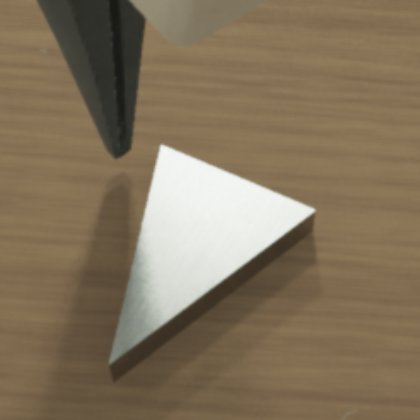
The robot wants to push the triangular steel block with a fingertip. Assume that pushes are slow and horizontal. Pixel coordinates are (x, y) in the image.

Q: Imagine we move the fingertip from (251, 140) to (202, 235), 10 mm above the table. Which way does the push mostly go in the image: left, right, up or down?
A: down

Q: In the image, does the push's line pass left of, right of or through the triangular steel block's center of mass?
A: Through it

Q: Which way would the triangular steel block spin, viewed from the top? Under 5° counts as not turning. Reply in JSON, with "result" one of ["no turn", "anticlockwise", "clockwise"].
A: {"result": "no turn"}
